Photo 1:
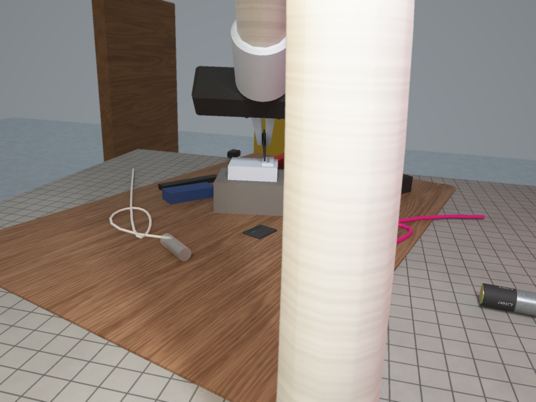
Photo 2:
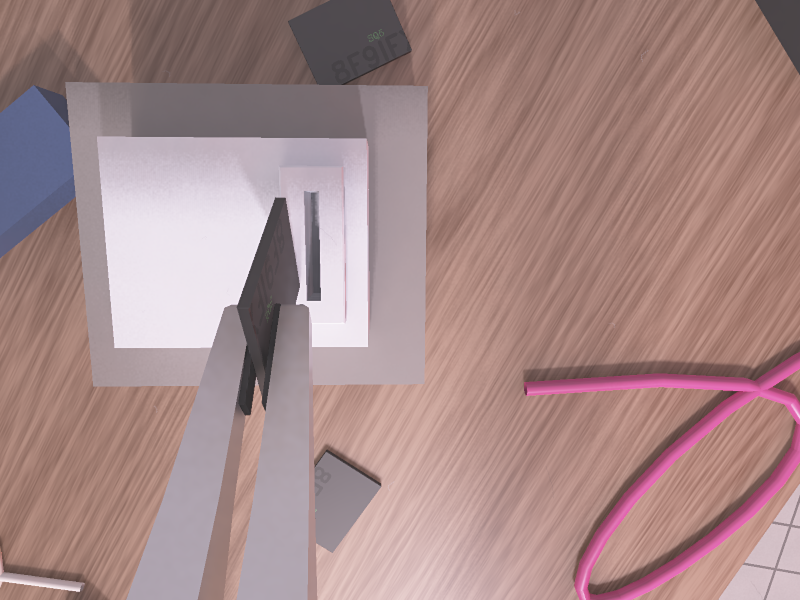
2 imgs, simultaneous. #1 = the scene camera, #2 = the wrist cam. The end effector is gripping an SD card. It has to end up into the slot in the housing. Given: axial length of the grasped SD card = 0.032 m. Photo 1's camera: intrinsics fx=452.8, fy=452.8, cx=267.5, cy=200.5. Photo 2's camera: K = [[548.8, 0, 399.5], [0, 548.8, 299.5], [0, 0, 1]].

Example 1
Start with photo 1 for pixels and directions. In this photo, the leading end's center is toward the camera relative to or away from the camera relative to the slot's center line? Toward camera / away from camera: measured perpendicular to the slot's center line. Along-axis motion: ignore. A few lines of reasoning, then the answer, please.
Leading end at (265, 154), slot at (268, 160)
Gap along the axis ≈ 6.8 mm
Pushed straight in, it lands at (264, 159)
Its miss has a component of 0.2 px away from the camera
Scale that way ≈ 0.18 px/mm
Offset = 0.2 / 0.18 = 1.1 mm
Answer: Away

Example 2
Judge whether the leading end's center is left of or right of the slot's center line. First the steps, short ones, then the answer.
Leading end at (265, 154), slot at (268, 160)
Gap along the axis ≈ 6.8 mm
Pushed straight in, it lands at (264, 159)
Its miss has a component of 3.3 px left
Scale that way ≈ 0.78 px/mm
Offset = 3.3 / 0.78 = 4.2 mm
Answer: Left

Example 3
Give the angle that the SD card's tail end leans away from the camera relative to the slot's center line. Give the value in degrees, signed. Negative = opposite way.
-34
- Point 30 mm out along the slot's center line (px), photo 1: (269, 136)
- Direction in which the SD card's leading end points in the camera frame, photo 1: [0.05, 0.61, 0.79]
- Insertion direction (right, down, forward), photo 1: [-0.04, 0.95, 0.31]
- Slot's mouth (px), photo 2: (312, 246)
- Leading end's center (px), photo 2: (288, 244)
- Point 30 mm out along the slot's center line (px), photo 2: (291, 258)
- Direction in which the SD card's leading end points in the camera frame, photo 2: [0.03, -0.69, 0.72]
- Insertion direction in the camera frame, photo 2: [-0.03, -0.16, 0.99]
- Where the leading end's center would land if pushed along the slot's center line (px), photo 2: (293, 242)
